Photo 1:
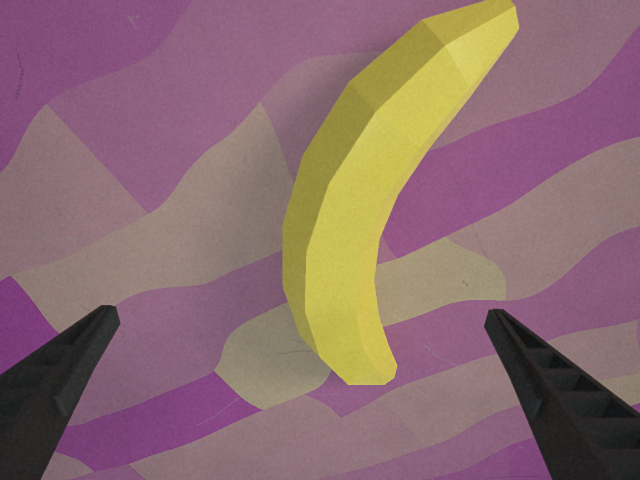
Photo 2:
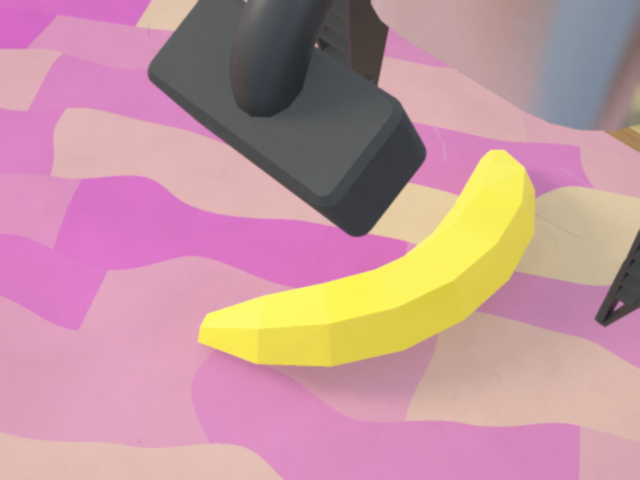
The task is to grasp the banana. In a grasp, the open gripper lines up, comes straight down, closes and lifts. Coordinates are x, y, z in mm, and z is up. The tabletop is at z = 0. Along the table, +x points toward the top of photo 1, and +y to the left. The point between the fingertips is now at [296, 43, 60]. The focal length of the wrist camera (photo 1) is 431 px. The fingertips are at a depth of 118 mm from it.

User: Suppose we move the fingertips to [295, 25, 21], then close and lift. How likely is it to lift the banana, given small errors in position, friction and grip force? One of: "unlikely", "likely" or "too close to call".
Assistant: too close to call

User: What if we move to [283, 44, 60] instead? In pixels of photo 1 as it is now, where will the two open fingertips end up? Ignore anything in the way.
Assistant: [127, 348] and [475, 351]

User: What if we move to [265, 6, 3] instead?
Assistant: [277, 282] and [512, 285]

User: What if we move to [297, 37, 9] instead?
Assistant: [187, 220] and [454, 224]

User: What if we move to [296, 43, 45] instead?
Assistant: [138, 281] and [468, 285]

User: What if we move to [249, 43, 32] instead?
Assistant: [176, 361] and [437, 363]

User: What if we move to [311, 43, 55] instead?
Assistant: [112, 257] and [490, 261]

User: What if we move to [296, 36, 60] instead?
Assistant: [142, 314] and [509, 317]

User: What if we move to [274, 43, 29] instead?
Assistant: [167, 303] and [444, 306]
